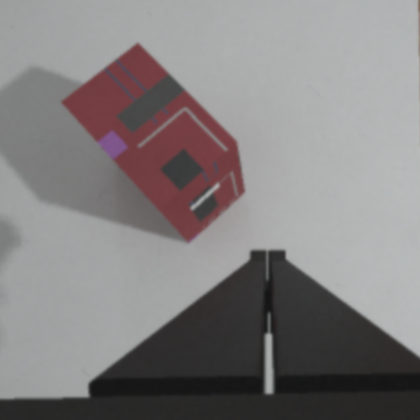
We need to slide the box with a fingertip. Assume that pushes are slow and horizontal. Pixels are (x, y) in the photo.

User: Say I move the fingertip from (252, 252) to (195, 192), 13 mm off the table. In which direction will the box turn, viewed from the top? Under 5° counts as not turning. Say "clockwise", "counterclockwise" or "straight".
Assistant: straight
